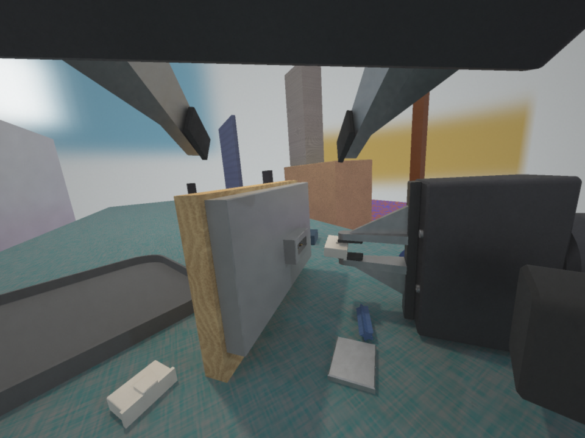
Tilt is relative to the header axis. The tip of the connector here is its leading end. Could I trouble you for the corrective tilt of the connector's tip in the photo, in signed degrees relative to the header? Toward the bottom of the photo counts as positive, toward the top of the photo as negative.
+4.2°

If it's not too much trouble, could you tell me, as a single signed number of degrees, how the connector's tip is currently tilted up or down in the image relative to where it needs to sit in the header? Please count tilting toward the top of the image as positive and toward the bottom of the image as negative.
+4.2°

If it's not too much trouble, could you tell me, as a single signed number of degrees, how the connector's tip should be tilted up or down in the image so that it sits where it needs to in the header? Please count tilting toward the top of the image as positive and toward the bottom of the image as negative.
-4.2°

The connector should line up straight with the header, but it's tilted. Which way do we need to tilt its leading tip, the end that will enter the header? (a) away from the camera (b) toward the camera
a
